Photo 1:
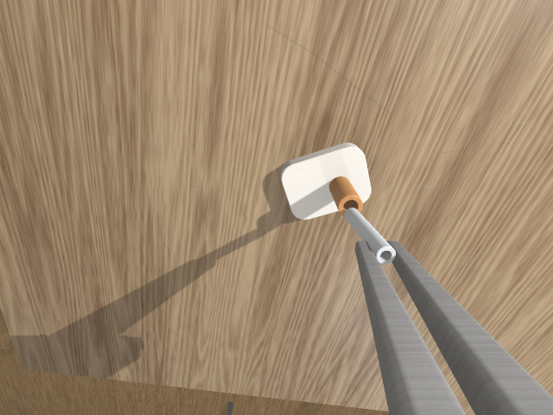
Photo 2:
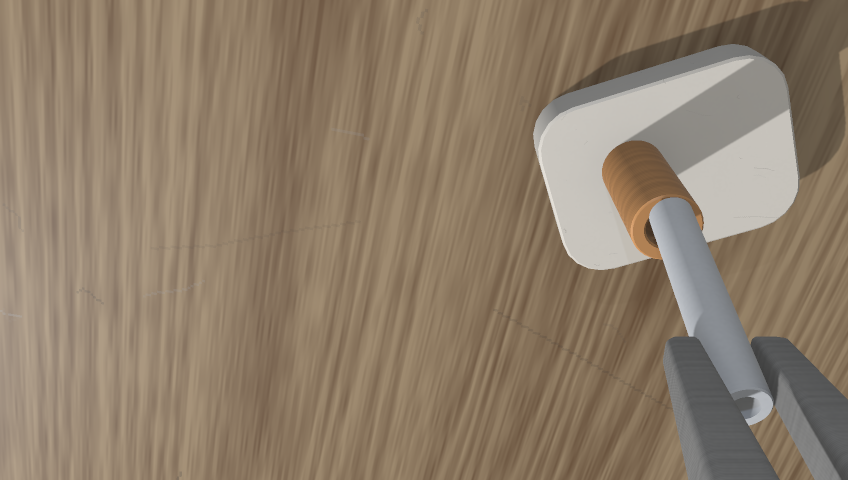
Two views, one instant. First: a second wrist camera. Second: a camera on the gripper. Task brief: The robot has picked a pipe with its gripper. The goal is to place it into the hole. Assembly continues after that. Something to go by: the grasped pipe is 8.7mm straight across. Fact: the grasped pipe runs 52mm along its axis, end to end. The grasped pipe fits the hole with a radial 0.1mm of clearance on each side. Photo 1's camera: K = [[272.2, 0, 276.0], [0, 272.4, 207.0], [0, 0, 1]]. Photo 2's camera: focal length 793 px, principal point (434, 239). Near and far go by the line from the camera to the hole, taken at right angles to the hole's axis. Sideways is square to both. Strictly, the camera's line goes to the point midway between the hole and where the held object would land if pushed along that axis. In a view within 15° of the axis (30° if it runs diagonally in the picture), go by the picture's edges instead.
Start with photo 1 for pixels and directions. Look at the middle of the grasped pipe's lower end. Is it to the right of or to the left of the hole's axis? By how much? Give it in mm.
left, 1.7 mm
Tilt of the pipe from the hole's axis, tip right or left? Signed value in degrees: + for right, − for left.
-6
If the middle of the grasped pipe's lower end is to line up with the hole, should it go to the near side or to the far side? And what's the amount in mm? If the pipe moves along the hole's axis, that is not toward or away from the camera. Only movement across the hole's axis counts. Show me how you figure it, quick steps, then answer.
Photo 1: tip at (351, 214), hole at (350, 206)
Photo 2: tip at (670, 215), hole at (667, 228)
Let g be the gap along the axis, d the offset away from photo 1's camera, and s the offset to the right in photo 1
s ≈ -1.7 mm
In photo 1 it looks 4.2 mm out along the axis: 0.51 g + 0.86 d + 0.01 s = 4.2
In photo 2 it looks -2.0 mm out along the axis: 0.51 g - 0.86 d - 0.05 s = -2.0
Solving: g = 2.1 mm, d = 3.7 mm
Answer: near side, 3.7 mm
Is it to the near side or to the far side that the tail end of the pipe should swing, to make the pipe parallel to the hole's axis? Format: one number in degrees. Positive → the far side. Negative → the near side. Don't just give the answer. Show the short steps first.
Tip at (351, 214)
50 mm back along its center line: (384, 253)
If it were straight, that would be at (378, 267)
The difference has a component of 10.2 px to the near side
At about 1.75 px/mm, that's 10.2 / 1.75 = 5.8 mm
Its tail end leans asin(5.8 / 50) = 7° that way, so its tip points to the far side
Answer: 7
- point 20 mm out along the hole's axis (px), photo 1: (359, 223)
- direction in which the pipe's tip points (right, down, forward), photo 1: [-0.03, -0.32, 0.95]
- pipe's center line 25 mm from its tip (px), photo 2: (700, 293)
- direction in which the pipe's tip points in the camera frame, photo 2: [0.03, -0.59, 0.81]
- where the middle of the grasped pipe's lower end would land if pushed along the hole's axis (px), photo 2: (668, 210)
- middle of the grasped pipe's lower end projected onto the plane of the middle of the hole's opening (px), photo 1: (350, 212)
